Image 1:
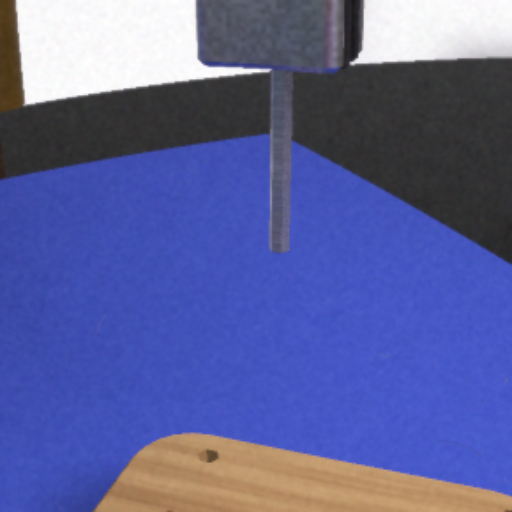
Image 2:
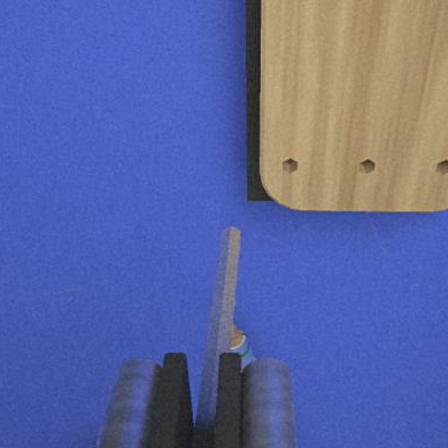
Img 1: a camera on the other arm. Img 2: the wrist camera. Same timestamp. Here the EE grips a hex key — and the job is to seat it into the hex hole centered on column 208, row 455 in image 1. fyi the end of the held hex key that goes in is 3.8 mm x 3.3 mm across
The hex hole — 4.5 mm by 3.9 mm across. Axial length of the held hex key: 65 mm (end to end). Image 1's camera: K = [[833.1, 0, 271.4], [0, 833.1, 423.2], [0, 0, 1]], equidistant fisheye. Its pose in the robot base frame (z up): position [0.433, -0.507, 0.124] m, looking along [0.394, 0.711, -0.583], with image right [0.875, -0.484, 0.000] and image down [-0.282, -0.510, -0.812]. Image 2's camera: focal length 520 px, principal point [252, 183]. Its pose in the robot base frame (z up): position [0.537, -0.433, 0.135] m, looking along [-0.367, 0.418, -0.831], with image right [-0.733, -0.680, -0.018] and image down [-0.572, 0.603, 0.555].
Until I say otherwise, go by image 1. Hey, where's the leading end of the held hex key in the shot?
[279, 250]
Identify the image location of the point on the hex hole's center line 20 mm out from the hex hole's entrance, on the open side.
[203, 369]
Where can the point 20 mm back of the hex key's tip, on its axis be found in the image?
[280, 143]
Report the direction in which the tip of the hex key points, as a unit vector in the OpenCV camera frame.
[-0.01, 0.82, 0.57]
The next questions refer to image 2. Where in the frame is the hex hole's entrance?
[290, 165]
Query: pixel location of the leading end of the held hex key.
[231, 233]
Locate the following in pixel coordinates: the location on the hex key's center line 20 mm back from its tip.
[221, 320]
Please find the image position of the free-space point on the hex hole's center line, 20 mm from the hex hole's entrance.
[293, 213]
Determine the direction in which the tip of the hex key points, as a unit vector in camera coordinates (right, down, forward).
[0.04, -0.55, 0.83]
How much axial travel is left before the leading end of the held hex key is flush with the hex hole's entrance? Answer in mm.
39.9 mm
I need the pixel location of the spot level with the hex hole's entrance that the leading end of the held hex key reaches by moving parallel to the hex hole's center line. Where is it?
[240, 128]
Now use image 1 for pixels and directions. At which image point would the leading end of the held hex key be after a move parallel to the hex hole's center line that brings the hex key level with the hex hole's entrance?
[278, 430]
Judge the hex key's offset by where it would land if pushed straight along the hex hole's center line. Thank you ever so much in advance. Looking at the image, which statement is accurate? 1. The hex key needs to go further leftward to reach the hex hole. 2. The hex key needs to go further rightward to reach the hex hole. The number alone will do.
1
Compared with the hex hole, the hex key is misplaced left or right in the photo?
Right
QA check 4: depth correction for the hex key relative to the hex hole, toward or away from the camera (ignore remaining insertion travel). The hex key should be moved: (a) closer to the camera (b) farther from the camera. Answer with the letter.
a
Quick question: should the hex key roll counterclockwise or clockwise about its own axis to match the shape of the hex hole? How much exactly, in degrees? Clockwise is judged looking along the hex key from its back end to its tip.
0°
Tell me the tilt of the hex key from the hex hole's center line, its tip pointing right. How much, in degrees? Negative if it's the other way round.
-1
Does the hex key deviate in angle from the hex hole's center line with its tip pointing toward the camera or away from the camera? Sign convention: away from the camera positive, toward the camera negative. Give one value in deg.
-1
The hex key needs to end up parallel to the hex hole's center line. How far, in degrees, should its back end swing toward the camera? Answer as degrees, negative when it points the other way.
1
